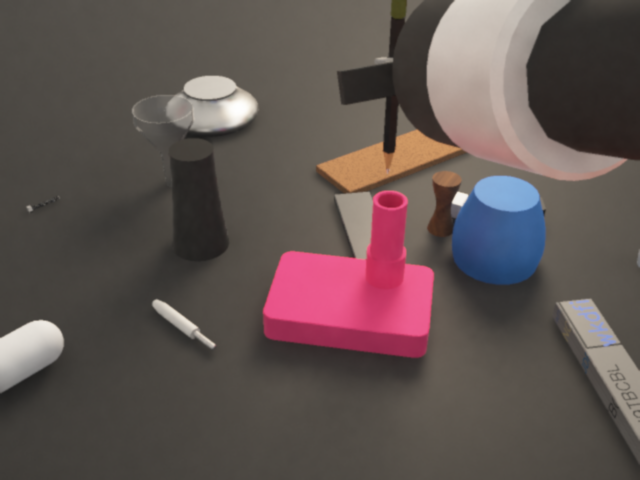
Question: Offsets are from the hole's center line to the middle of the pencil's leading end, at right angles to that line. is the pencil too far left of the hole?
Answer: yes
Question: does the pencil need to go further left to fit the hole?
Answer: no
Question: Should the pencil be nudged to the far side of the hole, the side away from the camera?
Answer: No
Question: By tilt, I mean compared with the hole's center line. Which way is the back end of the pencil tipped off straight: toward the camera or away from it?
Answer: The back end is tipped toward the camera.
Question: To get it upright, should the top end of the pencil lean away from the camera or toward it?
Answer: away
